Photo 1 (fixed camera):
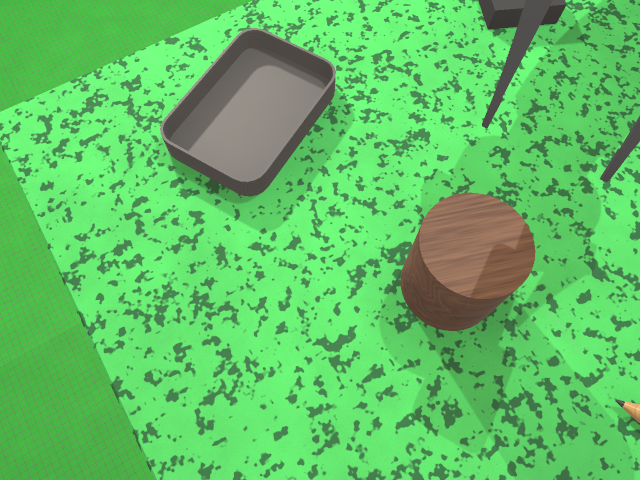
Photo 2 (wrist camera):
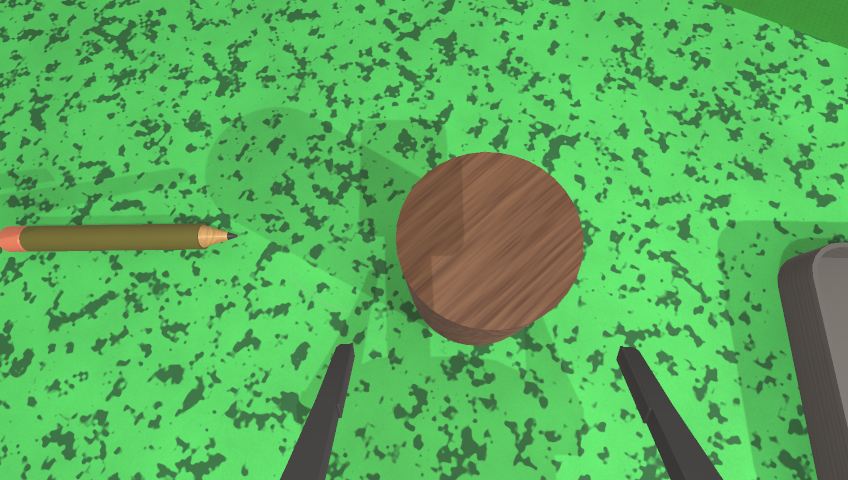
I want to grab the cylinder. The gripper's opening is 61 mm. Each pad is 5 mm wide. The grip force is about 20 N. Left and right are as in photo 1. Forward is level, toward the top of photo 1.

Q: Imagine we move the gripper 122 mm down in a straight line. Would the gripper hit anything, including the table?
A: Yes.
